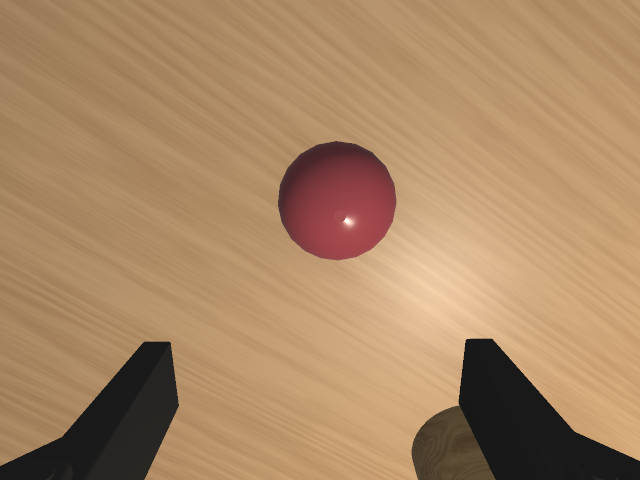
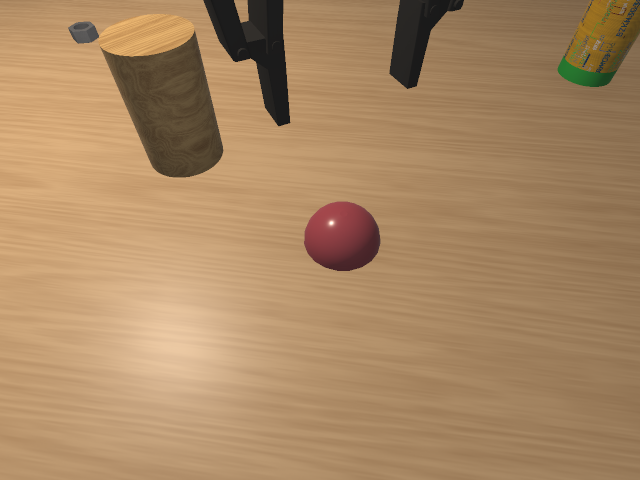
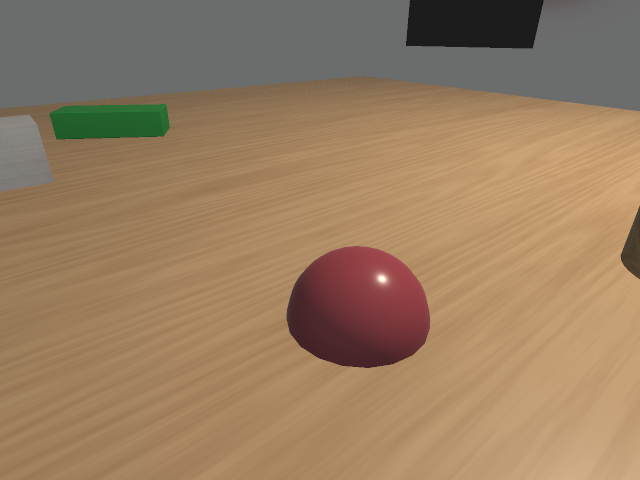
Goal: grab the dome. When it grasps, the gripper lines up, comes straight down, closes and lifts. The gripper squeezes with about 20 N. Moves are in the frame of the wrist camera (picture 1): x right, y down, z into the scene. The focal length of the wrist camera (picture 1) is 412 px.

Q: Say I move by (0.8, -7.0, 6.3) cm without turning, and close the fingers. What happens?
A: It slips out of the fingers as they lift.

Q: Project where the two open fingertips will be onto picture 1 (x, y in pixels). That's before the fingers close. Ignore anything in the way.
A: (250, 151) and (428, 150)

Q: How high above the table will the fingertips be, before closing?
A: 1.5 cm

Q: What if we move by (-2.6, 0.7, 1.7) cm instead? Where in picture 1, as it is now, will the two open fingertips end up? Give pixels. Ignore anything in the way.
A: (107, 380) and (354, 378)

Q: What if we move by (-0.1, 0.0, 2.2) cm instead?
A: (197, 351) and (433, 349)

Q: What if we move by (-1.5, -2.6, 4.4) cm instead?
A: (177, 261) and (378, 259)
